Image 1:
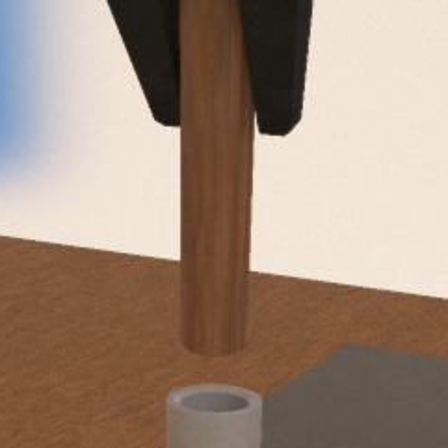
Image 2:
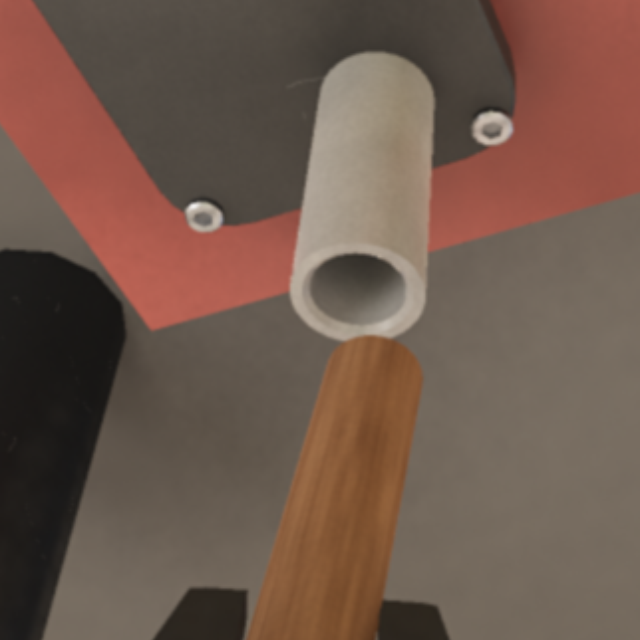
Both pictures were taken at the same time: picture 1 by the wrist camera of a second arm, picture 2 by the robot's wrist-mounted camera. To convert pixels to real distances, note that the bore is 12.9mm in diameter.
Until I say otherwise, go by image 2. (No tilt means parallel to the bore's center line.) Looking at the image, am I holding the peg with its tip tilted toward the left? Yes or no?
No
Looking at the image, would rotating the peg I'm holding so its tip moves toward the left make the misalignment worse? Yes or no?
No
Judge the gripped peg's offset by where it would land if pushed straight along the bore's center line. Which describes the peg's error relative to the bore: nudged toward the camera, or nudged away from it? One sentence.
It's nudged away from the camera.
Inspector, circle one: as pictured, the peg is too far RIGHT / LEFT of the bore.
Right
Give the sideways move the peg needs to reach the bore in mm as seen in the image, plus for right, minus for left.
-3.1 mm
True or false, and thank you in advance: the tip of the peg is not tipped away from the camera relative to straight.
False
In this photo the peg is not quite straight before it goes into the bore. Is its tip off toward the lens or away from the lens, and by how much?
Away from the lens, 11°
